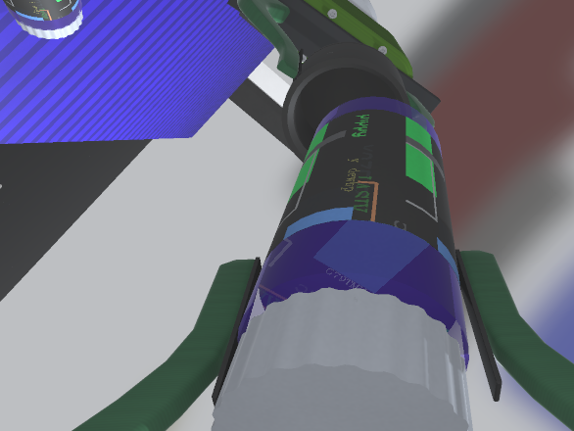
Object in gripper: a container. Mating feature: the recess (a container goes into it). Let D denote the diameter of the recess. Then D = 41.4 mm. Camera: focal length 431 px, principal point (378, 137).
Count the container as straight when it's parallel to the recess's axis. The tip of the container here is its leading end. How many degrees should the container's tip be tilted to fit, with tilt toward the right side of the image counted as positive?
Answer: -6°
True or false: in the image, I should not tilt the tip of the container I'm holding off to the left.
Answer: False
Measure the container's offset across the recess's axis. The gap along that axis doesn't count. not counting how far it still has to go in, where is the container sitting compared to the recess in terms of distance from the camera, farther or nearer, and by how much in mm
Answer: nearer, 2.1 mm
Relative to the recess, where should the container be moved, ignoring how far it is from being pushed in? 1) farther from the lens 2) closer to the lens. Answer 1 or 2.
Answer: 1
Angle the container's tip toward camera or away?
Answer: away
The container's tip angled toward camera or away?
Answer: toward
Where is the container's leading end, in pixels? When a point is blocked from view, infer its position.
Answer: (376, 152)
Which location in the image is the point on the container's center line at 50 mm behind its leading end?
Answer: (362, 273)
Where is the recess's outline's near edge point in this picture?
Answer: (345, 68)
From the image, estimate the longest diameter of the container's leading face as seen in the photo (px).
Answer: 114 px
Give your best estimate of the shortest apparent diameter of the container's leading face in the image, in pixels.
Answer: 98 px
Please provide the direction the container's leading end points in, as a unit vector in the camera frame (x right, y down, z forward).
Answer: [0.06, -0.48, 0.88]
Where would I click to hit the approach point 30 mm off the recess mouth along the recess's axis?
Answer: (345, 156)
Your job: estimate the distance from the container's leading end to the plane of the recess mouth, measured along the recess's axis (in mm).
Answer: 31.9 mm
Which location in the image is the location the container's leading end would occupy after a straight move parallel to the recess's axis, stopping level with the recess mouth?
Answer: (373, 116)
